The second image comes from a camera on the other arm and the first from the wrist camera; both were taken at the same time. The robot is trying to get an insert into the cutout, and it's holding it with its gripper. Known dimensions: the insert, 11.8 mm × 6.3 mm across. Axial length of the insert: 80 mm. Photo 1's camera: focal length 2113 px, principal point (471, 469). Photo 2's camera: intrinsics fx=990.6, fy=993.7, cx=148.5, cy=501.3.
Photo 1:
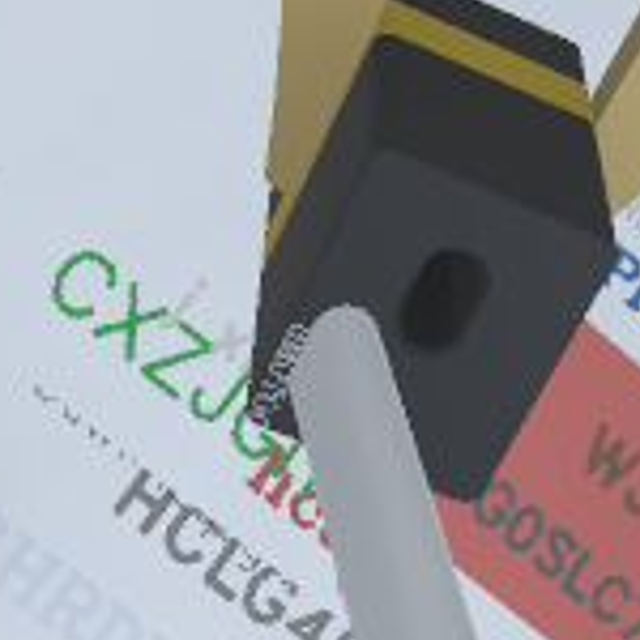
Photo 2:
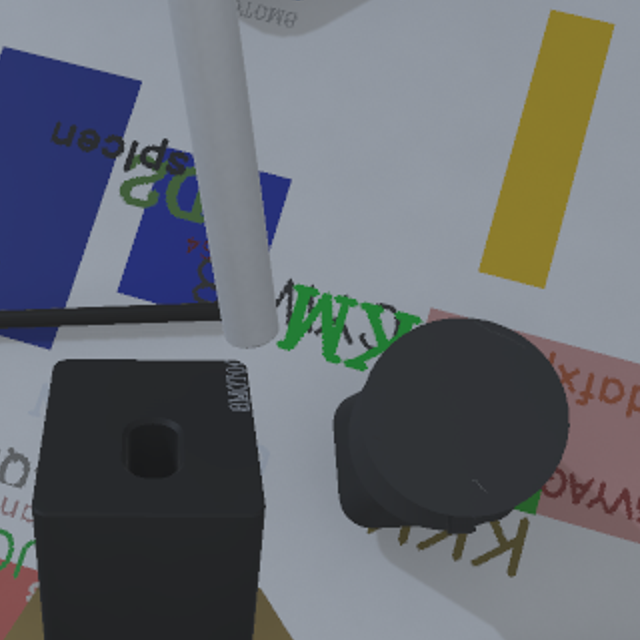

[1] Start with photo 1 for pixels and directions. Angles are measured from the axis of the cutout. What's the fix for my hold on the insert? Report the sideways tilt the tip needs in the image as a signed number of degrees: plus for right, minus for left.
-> 11°
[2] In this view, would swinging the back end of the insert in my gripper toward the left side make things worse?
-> No
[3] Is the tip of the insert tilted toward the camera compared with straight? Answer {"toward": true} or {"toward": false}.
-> {"toward": true}
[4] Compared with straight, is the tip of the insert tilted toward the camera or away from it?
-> The tip is tilted 4° toward the camera.
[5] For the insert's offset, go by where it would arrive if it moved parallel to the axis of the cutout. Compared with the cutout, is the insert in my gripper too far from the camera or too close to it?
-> It's too close to the camera.
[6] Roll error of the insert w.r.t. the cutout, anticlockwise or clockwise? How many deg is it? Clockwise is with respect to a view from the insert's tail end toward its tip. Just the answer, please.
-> 1 degree anticlockwise
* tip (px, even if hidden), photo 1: (331, 354)
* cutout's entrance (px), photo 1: (440, 303)
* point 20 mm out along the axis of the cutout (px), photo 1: (444, 405)
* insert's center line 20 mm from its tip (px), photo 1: (368, 481)
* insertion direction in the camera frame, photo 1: [-0.03, -0.55, 0.83]
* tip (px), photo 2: (250, 324)
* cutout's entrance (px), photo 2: (153, 446)
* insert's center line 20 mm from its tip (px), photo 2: (224, 158)
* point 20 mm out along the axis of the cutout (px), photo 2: (153, 304)
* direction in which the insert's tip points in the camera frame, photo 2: [0.20, 0.76, 0.62]
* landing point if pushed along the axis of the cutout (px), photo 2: (241, 442)
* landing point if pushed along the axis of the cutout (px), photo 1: (335, 269)
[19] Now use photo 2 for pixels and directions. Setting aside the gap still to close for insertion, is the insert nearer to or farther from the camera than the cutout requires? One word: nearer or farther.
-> farther
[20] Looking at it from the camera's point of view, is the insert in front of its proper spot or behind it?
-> behind
